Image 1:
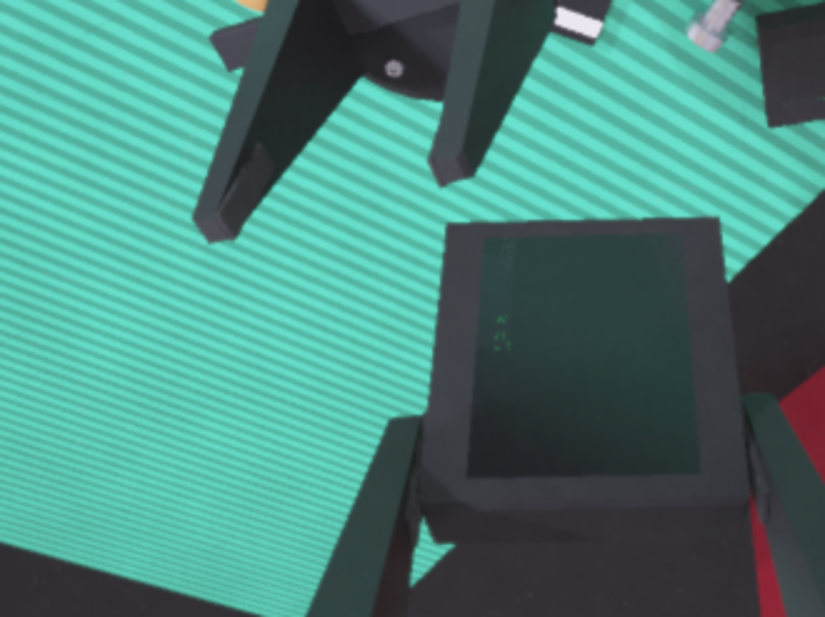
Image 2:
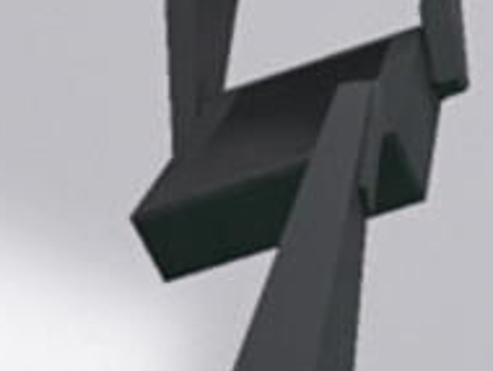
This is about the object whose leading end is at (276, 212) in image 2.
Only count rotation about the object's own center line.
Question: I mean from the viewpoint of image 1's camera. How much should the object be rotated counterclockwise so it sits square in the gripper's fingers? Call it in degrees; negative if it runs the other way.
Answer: 0
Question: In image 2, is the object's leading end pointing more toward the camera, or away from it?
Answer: Toward
